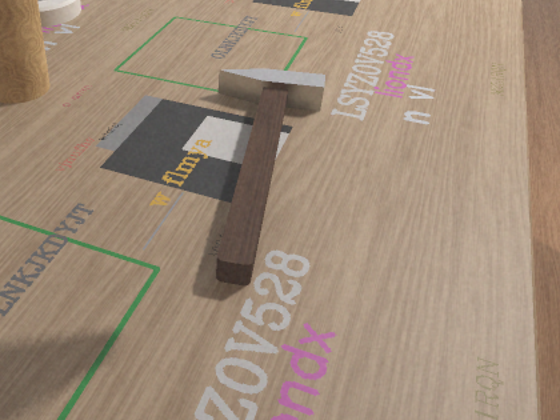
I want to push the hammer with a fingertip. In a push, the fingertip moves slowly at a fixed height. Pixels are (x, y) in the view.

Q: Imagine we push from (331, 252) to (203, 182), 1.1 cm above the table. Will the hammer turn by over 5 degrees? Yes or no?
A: Yes
